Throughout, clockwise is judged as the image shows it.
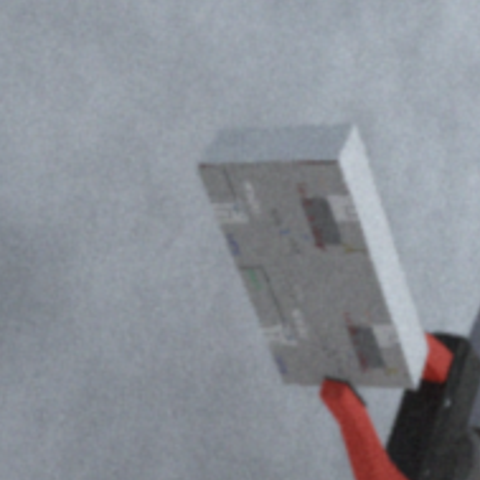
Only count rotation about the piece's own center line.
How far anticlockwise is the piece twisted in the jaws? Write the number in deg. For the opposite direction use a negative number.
10
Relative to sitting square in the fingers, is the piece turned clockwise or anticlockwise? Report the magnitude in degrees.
10° anticlockwise
